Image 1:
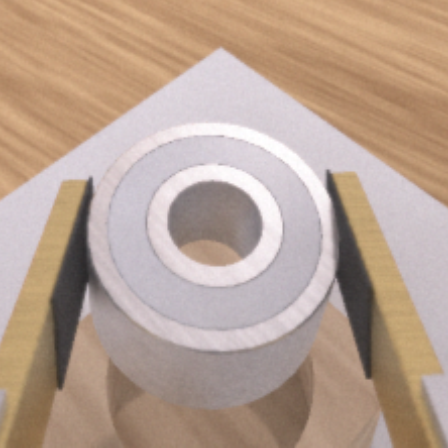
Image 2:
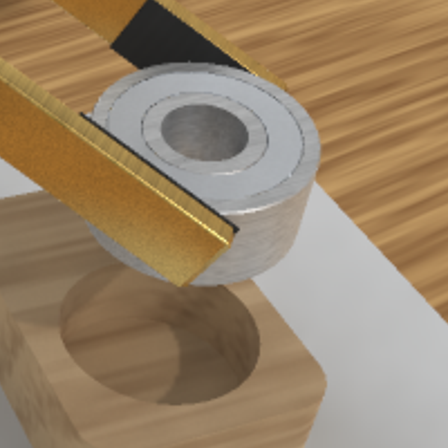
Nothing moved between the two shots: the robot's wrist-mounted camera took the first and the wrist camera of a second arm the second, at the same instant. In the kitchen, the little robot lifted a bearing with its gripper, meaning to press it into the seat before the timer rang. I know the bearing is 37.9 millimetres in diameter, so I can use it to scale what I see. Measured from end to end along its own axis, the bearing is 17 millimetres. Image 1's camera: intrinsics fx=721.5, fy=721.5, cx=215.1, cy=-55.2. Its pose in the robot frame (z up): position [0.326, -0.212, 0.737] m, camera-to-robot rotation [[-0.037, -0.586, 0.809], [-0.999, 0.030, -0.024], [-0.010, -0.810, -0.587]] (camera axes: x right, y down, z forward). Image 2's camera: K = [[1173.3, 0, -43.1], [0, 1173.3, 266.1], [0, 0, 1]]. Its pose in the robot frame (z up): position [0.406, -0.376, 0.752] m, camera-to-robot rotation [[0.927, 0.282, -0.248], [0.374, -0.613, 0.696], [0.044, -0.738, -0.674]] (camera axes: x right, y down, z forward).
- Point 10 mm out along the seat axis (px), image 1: (209, 345)
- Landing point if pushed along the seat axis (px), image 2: (160, 328)
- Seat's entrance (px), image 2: (158, 328)
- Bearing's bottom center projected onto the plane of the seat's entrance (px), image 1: (209, 368)
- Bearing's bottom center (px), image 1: (206, 280)
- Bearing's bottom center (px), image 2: (189, 204)

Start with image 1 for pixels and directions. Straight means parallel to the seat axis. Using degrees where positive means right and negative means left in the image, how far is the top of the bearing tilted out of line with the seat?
5.4°

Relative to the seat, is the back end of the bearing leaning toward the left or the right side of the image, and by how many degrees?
Toward the right side, 5.4 degrees
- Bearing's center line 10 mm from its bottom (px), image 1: (211, 246)
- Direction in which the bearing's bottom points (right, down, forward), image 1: [-0.08, 0.81, 0.58]
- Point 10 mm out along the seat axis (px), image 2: (167, 290)
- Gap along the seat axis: 30.8 mm
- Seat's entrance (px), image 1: (210, 370)
